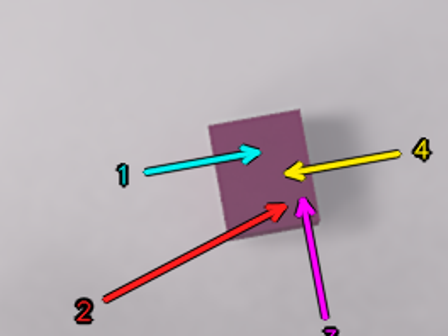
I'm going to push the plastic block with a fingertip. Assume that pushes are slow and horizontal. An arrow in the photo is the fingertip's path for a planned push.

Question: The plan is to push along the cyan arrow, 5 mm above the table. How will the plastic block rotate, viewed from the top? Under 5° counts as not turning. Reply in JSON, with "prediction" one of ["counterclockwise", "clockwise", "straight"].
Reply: {"prediction": "clockwise"}
